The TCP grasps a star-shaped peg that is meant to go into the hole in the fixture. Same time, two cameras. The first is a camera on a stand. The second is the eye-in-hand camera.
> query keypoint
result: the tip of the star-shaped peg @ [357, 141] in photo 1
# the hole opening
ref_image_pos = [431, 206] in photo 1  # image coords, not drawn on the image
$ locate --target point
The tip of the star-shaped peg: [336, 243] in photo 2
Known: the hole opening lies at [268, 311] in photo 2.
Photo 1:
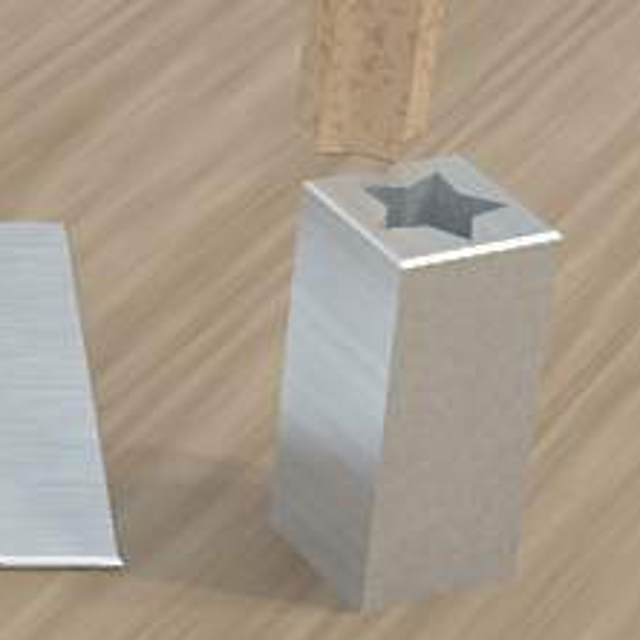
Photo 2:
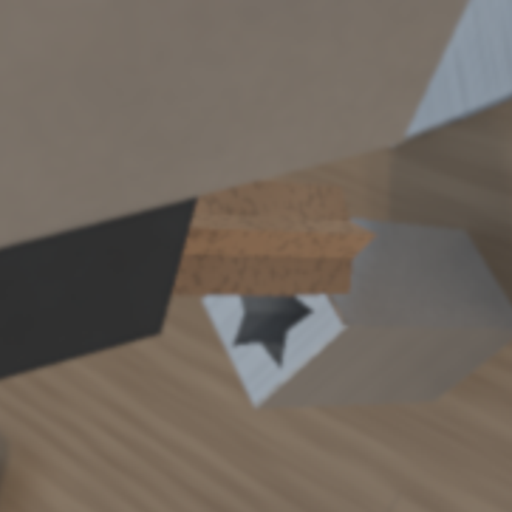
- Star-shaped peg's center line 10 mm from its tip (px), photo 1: [372, 42]
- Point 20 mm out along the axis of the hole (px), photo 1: [455, 1]
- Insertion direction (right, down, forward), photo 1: [-0.08, 0.82, 0.57]
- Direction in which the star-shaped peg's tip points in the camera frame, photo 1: [-0.11, 0.82, 0.56]
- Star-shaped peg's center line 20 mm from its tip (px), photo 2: [212, 239]
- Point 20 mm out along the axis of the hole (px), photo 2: [144, 307]
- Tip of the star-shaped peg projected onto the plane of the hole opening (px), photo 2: [338, 243]
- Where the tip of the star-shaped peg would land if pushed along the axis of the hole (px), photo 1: [357, 145]
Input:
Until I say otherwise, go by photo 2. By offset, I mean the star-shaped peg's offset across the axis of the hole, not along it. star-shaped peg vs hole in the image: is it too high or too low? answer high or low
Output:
high
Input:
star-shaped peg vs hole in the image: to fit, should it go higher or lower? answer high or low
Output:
low
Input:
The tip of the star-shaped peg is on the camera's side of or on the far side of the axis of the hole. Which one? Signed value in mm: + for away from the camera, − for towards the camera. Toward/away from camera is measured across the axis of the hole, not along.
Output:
-10.1
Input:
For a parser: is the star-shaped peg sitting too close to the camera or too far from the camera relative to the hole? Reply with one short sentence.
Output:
It is too close to the camera.
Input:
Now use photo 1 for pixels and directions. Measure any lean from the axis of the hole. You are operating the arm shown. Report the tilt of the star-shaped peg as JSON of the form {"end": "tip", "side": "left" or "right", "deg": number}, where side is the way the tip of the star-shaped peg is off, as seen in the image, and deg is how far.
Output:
{"end": "tip", "side": "left", "deg": 2}
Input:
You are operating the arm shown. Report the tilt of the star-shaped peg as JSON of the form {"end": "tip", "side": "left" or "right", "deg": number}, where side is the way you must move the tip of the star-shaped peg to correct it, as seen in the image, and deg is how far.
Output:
{"end": "tip", "side": "right", "deg": 2}
